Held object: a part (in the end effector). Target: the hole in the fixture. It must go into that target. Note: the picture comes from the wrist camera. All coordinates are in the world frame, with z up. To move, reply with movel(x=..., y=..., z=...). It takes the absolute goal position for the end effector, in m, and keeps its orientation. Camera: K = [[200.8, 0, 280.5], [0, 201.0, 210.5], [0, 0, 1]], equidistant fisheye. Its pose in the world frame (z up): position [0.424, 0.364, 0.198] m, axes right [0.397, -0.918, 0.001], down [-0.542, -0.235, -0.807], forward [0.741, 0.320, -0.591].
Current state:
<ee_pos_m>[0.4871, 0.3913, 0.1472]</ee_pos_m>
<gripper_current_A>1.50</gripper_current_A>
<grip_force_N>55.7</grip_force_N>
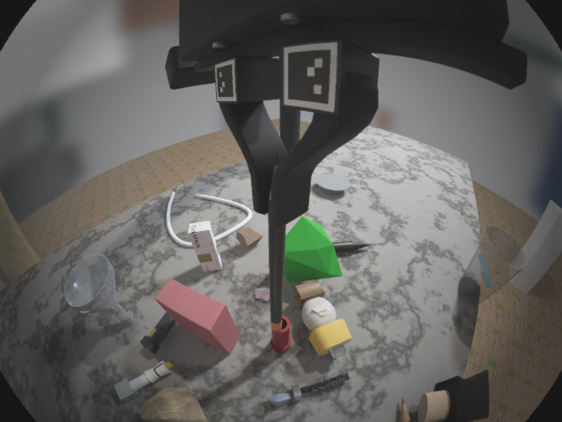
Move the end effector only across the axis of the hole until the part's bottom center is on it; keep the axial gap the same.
movel(x=0.4911, y=0.3896, z=0.1472)
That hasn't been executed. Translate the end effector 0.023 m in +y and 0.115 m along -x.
movel(x=0.3721, y=0.4143, z=0.1472)
